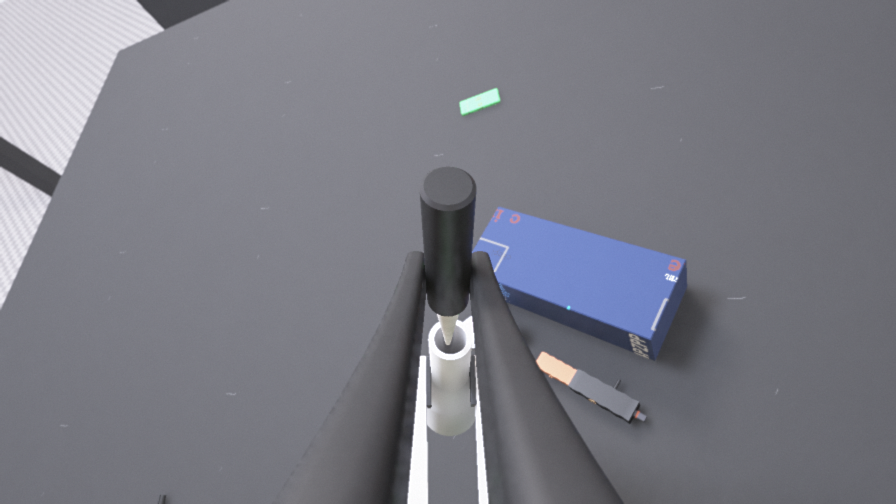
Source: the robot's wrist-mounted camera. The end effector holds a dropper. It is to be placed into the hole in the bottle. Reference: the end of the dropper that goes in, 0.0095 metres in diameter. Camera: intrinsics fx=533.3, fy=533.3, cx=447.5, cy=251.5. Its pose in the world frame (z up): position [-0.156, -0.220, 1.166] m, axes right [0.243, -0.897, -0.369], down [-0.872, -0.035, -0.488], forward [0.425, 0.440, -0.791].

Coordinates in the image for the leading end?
(448, 342)
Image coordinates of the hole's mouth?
(450, 339)
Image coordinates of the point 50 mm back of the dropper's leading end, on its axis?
(448, 275)
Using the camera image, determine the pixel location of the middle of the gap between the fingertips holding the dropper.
(448, 272)
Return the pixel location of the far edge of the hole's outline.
(450, 323)
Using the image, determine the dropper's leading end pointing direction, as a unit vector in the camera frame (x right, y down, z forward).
[0.00, 0.54, 0.84]
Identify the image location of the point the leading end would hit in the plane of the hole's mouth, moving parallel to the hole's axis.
(448, 343)
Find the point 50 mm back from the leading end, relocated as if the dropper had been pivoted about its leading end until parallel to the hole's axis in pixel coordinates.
(448, 275)
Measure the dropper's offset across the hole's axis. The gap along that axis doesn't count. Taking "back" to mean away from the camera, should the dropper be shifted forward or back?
back
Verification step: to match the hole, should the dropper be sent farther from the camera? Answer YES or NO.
YES
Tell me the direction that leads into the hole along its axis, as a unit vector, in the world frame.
[-0.11, 0.35, -0.93]
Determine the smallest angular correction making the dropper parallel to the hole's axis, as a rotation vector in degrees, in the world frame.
[0, 0, 0]
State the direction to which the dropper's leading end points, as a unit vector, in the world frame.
[-0.11, 0.35, -0.93]
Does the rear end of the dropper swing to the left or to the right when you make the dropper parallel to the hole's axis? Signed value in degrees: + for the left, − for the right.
0
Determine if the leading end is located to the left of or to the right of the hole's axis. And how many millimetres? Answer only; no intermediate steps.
Left, 0.9 mm
